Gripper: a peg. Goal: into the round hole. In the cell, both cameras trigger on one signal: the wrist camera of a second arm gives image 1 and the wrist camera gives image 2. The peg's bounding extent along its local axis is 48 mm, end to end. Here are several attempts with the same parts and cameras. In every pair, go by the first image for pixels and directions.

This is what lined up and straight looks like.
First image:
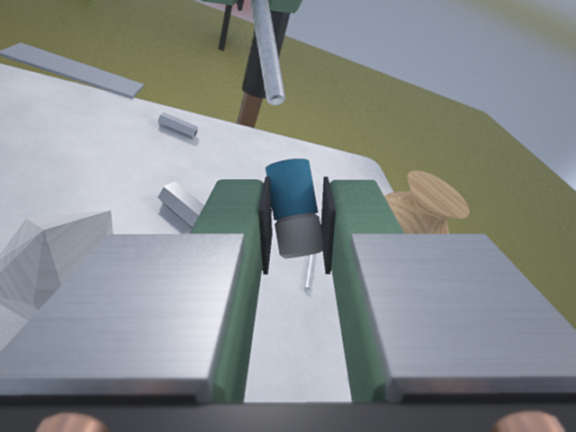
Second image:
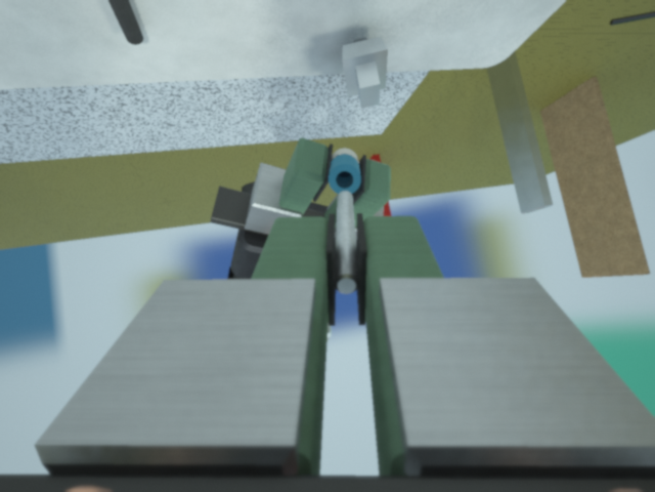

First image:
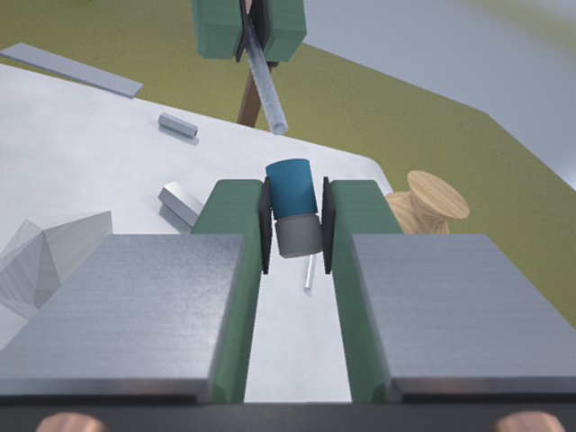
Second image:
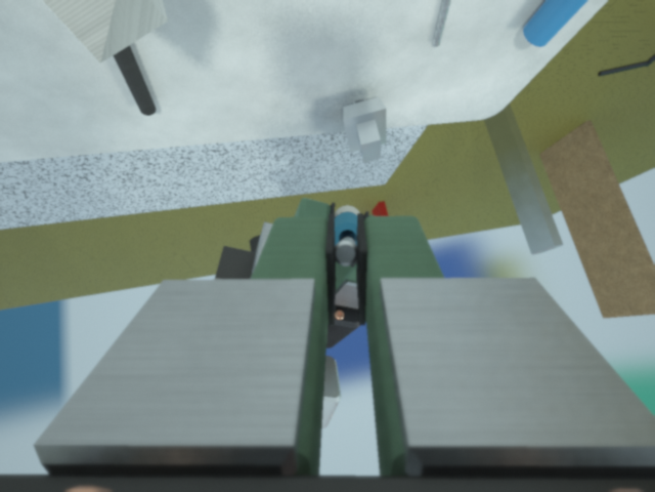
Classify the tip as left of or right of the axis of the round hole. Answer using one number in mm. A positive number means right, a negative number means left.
-0.4

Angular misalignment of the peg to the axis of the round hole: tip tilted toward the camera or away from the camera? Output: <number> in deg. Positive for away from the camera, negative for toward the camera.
-18.2

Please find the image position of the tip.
(280, 131)

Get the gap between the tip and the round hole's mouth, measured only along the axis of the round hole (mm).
9.9 mm

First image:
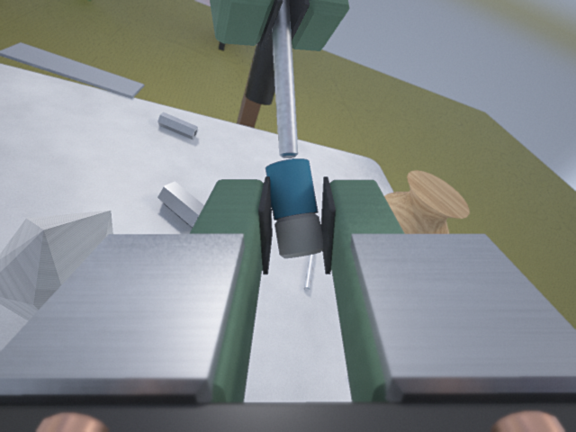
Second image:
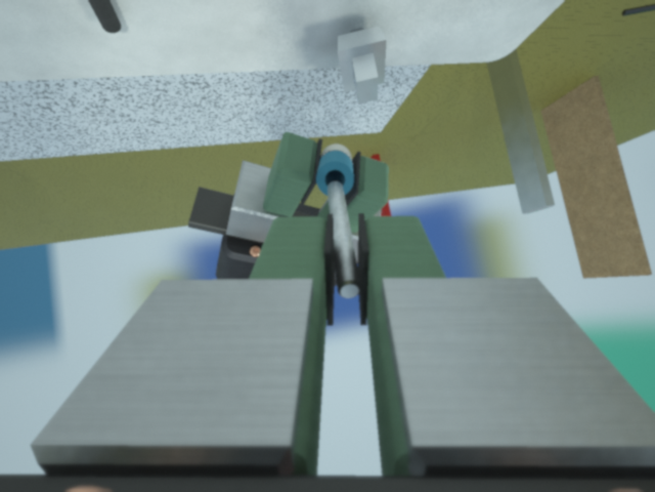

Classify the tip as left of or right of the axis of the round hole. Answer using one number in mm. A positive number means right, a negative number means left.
+0.7

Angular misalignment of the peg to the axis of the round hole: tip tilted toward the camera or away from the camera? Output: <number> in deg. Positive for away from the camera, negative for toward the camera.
+3.8

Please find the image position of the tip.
(288, 157)

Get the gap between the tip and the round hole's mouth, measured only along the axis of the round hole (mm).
1.6 mm

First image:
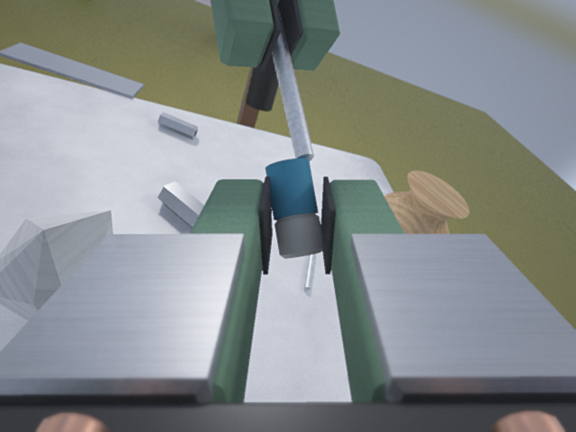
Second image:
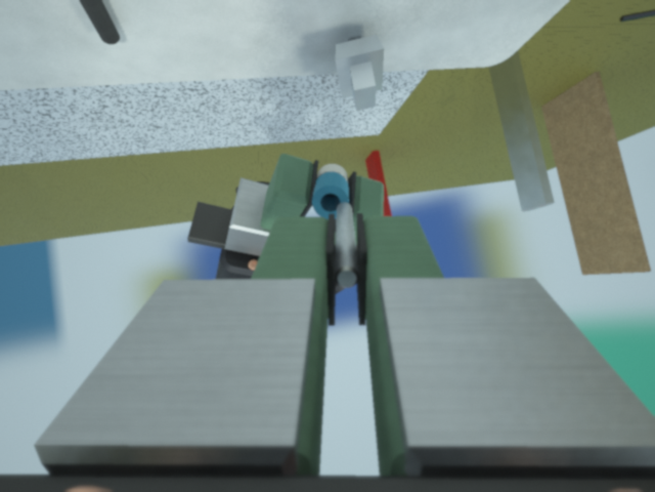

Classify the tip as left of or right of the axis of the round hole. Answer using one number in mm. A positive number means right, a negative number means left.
+4.9

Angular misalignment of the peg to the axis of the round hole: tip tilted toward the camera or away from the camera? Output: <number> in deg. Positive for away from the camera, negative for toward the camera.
-7.0

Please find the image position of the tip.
(305, 160)

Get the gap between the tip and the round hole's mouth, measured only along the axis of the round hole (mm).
0.4 mm
